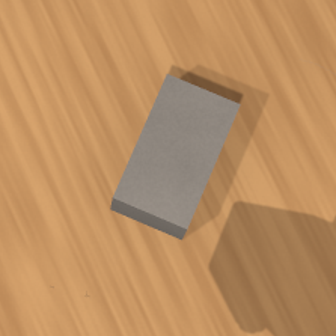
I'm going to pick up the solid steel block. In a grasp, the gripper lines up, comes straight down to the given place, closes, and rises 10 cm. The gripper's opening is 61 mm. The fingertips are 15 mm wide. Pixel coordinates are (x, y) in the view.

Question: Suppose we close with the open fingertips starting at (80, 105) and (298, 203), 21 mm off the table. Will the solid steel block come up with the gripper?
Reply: No
